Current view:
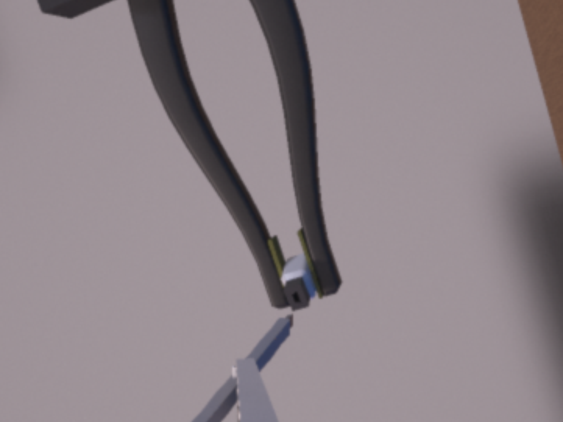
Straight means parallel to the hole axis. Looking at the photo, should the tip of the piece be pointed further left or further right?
It should be pointed further left.
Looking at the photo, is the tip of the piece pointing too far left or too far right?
It's pointing too far right.
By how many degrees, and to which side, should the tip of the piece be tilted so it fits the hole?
14.3° to the left
